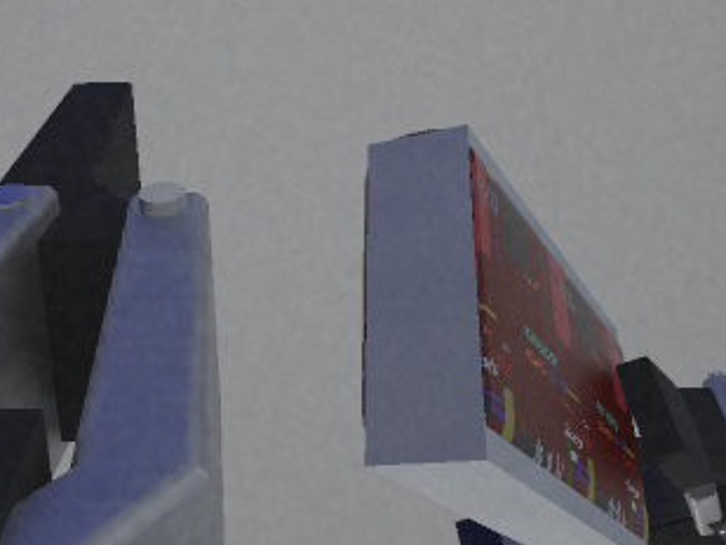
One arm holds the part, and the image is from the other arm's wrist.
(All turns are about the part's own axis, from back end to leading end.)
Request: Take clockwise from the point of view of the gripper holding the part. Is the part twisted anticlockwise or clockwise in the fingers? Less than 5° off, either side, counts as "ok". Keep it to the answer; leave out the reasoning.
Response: Anticlockwise
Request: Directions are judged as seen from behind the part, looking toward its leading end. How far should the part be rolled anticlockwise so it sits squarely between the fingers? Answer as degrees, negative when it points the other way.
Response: -13
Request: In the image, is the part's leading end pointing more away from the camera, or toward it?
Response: Toward
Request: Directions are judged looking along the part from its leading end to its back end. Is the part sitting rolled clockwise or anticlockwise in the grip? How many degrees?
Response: Clockwise, 13°
